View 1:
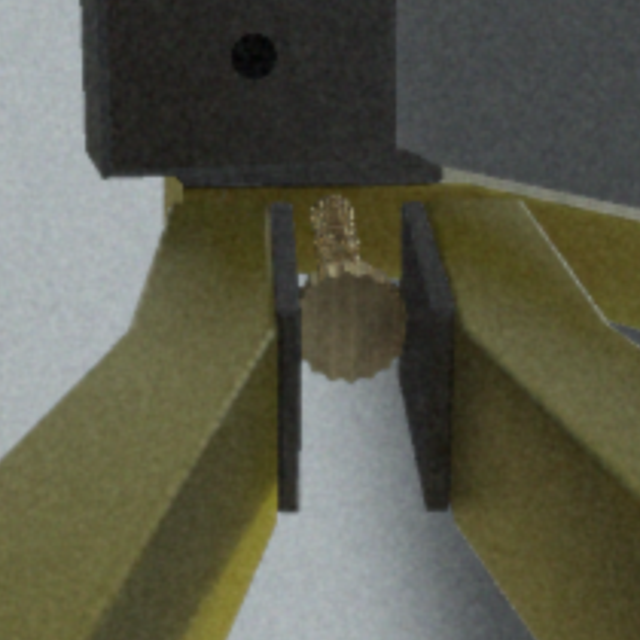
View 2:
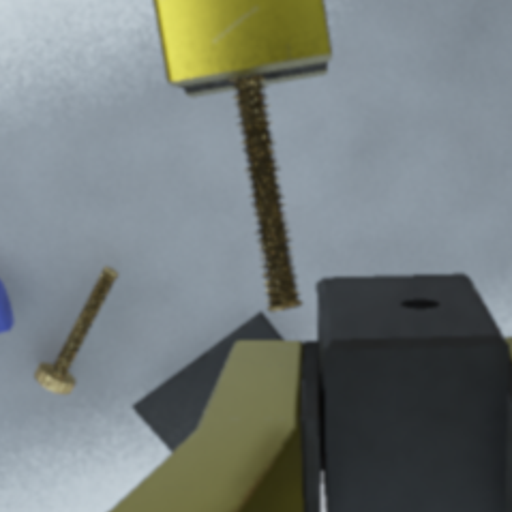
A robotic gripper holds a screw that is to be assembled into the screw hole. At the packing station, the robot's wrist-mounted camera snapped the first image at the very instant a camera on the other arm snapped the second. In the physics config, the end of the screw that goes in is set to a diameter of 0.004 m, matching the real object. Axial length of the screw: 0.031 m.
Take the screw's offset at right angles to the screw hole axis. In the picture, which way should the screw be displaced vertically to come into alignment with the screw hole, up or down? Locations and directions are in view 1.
Up
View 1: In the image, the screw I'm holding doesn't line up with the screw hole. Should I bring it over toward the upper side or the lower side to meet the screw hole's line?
upper
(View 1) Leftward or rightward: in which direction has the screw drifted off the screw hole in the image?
Rightward
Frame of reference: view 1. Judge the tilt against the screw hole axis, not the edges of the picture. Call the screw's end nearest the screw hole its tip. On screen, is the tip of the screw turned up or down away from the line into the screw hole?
up
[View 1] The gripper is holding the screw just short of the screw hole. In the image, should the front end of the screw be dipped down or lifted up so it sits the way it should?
down
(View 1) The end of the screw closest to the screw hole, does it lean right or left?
It leans right.
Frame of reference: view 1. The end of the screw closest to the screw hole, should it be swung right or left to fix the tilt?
It should be swung left.
